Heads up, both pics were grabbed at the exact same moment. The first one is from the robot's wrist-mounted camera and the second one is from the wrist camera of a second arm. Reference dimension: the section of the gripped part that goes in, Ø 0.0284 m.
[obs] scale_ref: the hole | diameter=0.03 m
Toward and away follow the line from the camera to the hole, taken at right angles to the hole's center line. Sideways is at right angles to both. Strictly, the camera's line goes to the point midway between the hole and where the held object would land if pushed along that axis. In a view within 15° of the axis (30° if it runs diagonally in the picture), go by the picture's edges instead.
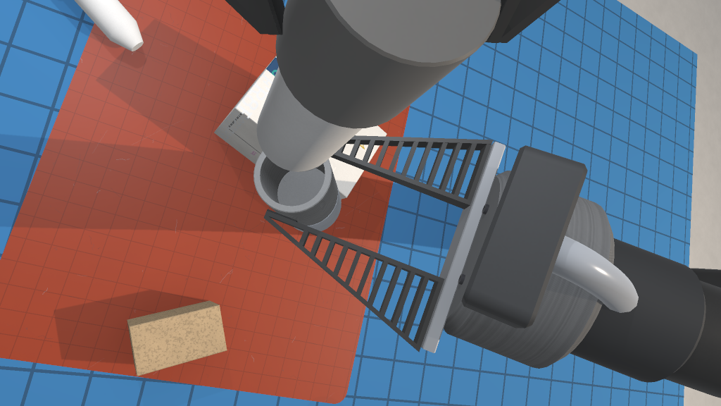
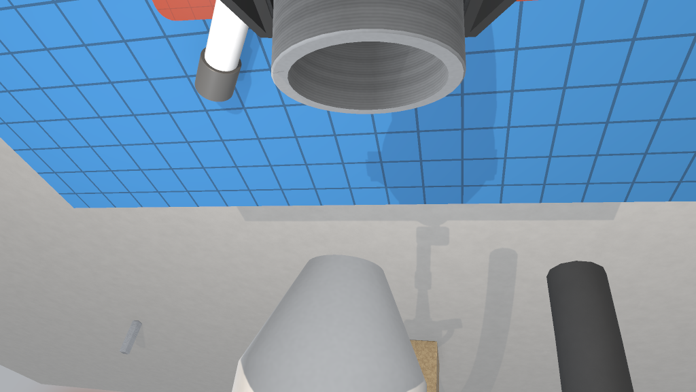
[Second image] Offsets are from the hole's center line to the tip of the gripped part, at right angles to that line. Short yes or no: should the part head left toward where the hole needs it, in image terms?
No

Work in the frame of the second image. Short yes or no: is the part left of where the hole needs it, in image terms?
Yes

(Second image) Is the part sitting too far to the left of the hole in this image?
Yes

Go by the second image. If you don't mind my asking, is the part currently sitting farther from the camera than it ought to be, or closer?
closer

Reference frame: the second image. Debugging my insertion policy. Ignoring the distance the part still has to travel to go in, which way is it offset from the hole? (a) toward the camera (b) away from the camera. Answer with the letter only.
a

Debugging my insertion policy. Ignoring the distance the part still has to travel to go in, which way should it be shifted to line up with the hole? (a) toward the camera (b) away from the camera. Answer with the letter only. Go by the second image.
b

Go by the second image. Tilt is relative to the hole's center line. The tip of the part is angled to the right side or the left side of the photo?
It is angled to the right side.

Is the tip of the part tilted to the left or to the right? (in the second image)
The tip is tilted to the right.

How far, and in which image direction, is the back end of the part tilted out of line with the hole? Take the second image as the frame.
6° to the left

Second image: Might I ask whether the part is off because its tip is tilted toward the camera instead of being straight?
No
